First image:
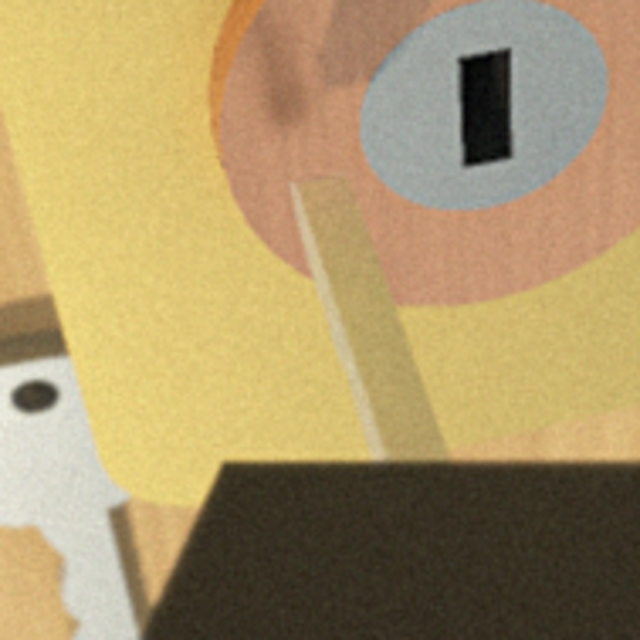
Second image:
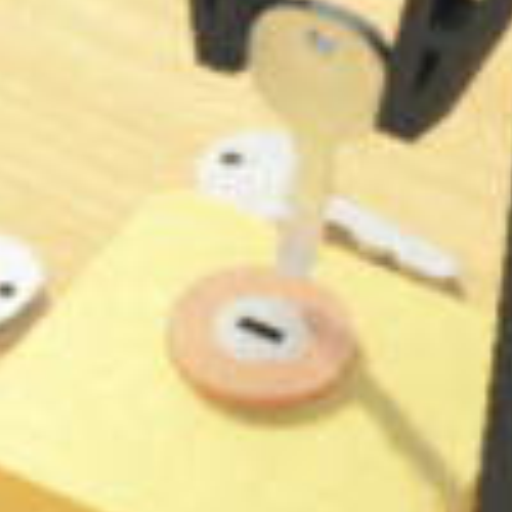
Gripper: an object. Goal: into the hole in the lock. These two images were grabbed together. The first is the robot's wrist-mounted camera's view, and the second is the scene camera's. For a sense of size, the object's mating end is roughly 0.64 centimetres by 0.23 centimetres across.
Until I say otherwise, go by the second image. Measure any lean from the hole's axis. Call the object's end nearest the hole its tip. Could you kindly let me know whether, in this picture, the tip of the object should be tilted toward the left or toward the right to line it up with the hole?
The tip should be tilted toward the right.
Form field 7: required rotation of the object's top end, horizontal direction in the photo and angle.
Left, 2°
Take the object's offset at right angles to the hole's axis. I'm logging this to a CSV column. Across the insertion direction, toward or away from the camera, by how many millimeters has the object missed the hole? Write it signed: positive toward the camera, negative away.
-8.3
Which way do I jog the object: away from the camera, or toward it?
toward
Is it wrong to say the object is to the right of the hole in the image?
No
